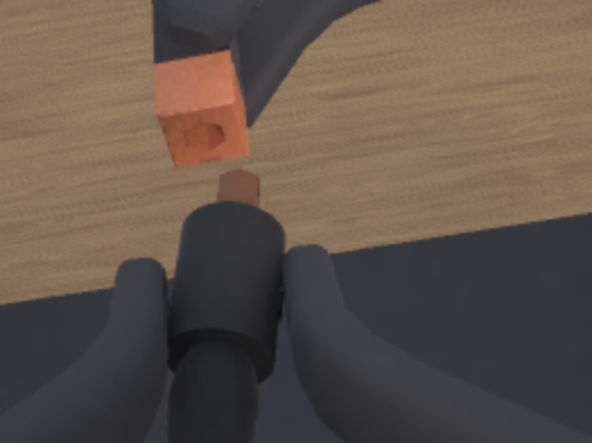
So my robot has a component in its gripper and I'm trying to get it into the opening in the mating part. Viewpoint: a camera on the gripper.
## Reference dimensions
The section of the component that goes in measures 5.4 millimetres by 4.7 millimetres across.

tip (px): (240, 181)
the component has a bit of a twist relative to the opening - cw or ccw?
cw
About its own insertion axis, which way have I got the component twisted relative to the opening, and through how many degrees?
Clockwise, through 8 degrees.
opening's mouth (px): (204, 136)
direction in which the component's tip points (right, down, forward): [0.12, -0.80, 0.59]
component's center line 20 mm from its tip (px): (223, 322)
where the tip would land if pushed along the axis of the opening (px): (233, 118)
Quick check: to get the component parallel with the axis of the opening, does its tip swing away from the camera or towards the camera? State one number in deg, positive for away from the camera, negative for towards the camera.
1
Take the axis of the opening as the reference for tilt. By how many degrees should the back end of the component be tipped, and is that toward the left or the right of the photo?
9°, toward the right.
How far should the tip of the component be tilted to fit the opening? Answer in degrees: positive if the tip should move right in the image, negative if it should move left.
-9°
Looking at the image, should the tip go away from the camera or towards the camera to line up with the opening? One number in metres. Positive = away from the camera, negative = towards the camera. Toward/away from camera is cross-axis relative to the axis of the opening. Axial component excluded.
0.0028
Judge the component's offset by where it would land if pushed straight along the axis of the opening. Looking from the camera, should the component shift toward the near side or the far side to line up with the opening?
Far side
